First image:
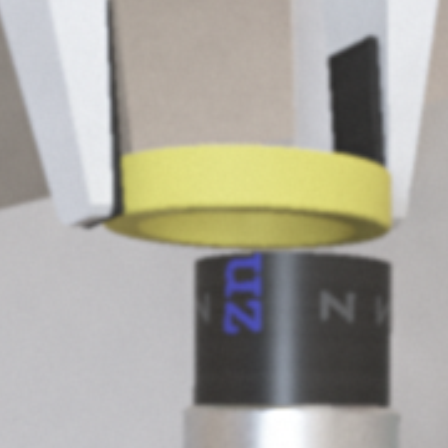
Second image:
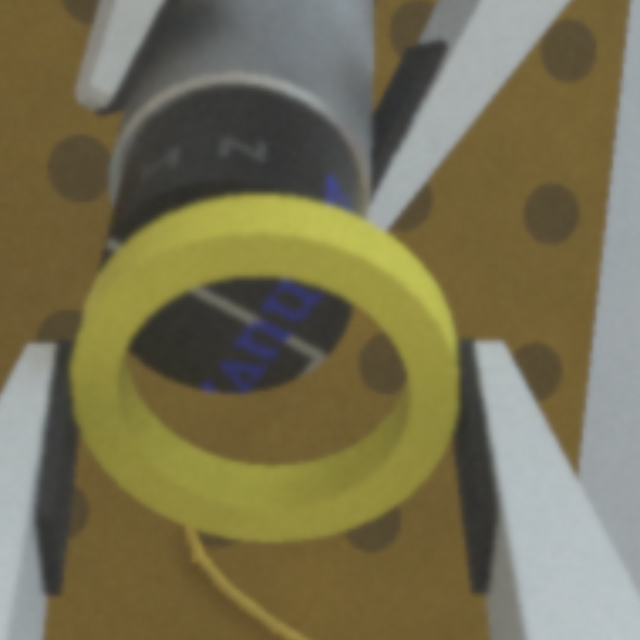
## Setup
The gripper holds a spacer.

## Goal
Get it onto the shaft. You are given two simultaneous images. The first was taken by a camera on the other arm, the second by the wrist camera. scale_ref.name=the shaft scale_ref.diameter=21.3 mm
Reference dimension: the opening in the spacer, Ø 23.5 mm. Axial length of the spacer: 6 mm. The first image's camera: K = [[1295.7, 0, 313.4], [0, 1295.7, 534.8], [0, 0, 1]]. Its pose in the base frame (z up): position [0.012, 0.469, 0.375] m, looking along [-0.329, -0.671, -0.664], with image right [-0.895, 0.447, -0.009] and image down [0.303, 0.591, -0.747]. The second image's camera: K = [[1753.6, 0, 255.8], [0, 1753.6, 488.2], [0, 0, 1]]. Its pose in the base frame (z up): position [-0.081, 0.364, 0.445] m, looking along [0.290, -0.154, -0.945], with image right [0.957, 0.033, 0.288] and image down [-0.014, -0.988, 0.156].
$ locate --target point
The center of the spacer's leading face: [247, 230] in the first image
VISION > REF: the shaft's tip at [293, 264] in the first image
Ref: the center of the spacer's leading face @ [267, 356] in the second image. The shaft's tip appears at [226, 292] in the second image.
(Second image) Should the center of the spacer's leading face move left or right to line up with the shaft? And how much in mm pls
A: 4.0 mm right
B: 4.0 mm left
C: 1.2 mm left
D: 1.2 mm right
B
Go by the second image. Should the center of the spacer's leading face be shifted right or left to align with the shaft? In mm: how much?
Left, 4.0 mm
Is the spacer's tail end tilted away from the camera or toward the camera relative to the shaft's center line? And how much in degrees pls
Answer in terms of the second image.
0°
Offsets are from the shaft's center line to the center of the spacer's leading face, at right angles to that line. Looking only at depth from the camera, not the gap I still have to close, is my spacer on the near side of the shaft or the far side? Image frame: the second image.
It's on the far side.
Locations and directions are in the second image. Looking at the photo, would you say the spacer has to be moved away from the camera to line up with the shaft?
No
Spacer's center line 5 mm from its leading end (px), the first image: [247, 183]
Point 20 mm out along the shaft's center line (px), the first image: [295, 73]
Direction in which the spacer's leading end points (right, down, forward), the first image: [-0.01, 1.00, 0.08]
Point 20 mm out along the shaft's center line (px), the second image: [206, 444]
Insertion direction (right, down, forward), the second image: [0.06, -0.65, 0.76]
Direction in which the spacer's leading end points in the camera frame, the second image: [0.06, -0.65, 0.76]
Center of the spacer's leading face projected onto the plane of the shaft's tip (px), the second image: [269, 330]
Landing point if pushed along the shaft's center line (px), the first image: [246, 265]
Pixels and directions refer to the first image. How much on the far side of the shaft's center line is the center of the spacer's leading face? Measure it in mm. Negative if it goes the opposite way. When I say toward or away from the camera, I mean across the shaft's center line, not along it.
1.4
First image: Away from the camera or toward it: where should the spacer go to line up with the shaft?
Toward it
